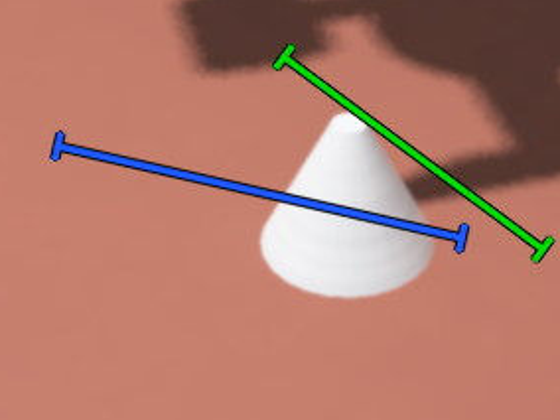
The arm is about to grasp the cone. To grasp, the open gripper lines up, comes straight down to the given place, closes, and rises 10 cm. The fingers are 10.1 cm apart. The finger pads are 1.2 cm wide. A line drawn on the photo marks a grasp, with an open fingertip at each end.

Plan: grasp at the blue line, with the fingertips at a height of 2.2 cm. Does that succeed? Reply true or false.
false
